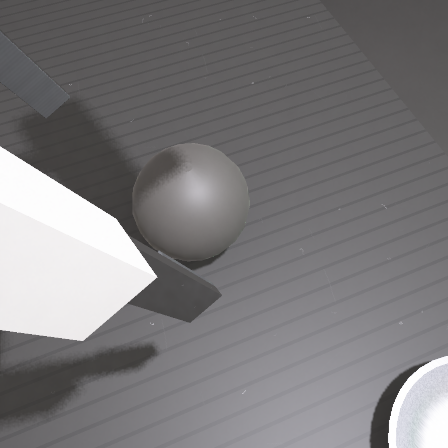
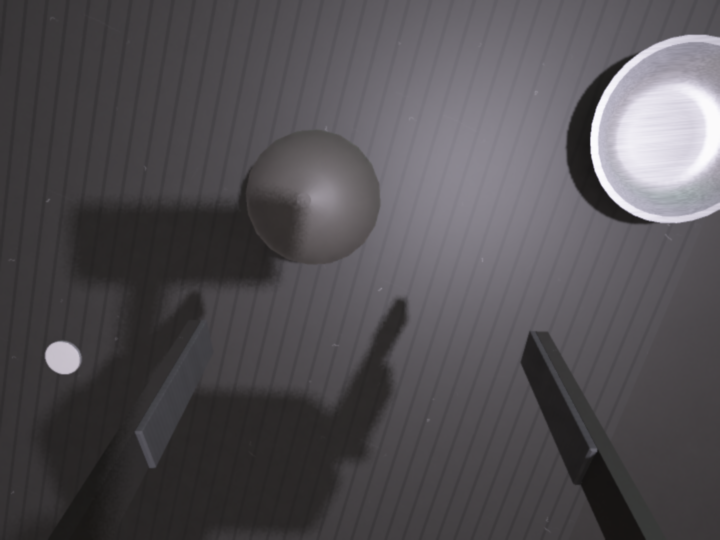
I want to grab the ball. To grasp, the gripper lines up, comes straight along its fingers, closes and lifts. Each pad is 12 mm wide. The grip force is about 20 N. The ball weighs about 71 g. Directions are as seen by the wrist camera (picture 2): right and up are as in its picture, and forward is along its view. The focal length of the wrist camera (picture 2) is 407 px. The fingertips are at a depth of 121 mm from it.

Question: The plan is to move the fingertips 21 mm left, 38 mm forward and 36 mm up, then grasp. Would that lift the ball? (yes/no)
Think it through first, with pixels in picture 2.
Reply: Open fingertips: [191, 228] and [429, 235]
Their height above the table: 63 mm
Way in: clear.
Between the pads: nothing. They close 4 mm short of it.
Answer: no
